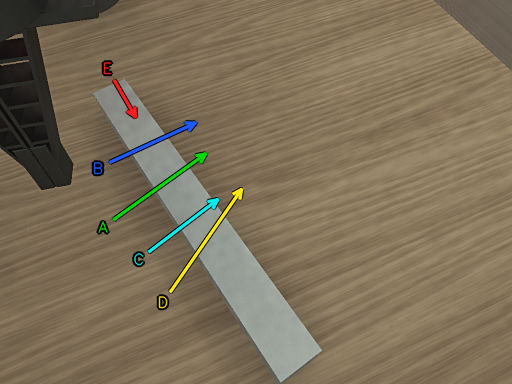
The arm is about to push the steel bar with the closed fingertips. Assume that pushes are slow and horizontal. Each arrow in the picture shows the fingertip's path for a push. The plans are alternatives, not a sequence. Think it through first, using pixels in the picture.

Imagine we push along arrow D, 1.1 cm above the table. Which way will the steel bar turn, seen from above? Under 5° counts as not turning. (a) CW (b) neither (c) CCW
Center of mass: [188, 206]
Path: [170, 291] to [241, 189]
Looking along the push, its line passes 2.6 cm right of the center of mass.
Pushing on the right turns it counterclockwise.
Answer: c

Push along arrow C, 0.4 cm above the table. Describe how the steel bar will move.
Center of mass: [188, 206]
Path: [149, 251] to [217, 199]
Looking along the push, its line passes 0.5 cm right of the center of mass.
Pushing on the right turns it counterclockwise.
Answer: It slides, and turns counterclockwise by about 10° (seen from above).
